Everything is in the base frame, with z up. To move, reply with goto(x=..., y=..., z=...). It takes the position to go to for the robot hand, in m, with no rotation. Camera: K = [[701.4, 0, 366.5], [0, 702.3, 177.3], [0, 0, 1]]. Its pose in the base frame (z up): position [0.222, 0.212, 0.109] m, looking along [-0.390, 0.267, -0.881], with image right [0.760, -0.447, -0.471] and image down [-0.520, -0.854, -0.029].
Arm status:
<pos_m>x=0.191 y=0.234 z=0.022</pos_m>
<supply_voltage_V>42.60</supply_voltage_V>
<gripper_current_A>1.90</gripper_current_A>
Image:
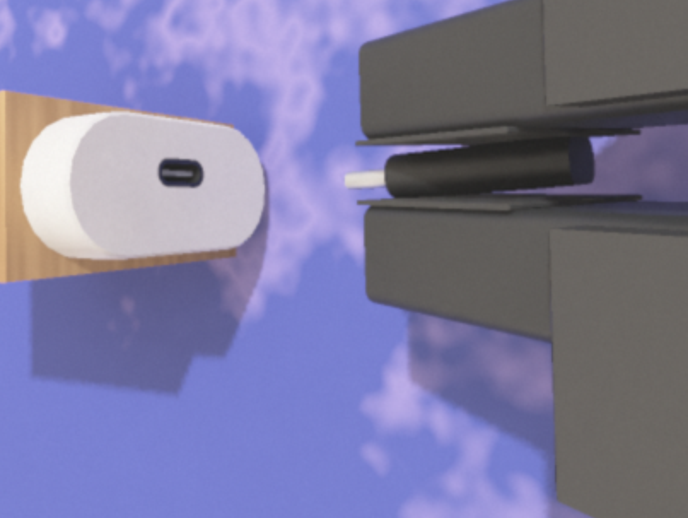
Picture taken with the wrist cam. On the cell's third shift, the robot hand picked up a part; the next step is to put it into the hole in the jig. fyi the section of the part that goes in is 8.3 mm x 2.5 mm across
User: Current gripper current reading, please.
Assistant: 1.90 A
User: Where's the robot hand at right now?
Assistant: x=0.191 y=0.234 z=0.022
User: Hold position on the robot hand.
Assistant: goto(x=0.191, y=0.234, z=0.022)
